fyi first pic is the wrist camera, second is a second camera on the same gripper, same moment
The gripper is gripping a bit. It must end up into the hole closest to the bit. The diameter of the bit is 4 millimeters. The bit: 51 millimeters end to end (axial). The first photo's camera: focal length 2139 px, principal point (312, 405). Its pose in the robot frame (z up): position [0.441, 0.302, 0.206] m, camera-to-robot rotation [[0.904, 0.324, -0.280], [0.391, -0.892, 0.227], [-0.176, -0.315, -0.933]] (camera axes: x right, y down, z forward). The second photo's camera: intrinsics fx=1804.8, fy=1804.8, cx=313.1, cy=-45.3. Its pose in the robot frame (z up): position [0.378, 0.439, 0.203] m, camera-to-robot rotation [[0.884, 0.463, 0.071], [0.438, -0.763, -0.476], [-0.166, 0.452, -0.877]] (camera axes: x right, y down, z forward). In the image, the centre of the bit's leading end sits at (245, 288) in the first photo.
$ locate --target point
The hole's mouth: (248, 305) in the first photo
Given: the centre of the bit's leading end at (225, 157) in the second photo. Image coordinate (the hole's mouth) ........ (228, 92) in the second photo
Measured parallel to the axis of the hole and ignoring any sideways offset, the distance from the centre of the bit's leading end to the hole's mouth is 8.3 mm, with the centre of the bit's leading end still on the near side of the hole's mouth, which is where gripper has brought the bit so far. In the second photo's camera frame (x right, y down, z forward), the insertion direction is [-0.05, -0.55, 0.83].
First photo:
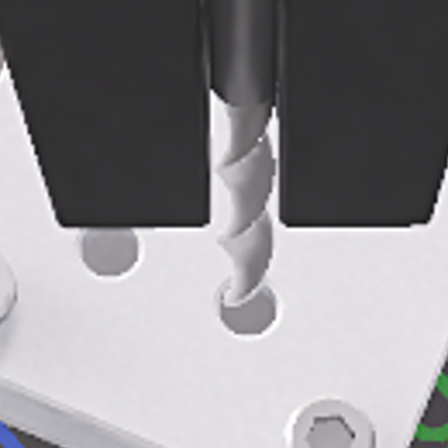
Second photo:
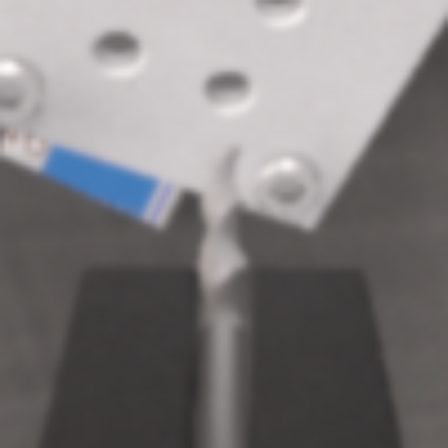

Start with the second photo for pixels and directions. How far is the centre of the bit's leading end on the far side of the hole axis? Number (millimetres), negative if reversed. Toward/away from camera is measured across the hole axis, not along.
+1.0
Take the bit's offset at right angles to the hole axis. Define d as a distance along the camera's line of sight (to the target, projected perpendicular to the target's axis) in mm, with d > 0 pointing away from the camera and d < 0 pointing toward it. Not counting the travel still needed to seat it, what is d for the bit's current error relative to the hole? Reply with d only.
1.0
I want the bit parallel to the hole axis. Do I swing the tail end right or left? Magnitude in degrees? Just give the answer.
1 degree right
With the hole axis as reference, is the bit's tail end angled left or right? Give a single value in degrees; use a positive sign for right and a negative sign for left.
-1
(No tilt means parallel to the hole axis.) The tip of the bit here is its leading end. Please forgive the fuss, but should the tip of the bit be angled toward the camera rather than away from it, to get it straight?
Yes
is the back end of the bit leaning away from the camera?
no
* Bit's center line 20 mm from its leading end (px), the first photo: (244, 149)
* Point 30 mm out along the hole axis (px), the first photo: (255, 172)
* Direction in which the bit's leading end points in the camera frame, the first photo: [-0.03, 0.38, 0.92]
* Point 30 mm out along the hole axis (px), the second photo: (232, 317)
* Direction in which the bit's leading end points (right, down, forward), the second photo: [-0.04, -0.40, 0.91]
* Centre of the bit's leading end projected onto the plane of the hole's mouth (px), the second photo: (224, 101)
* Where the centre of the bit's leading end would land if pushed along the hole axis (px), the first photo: (243, 319)
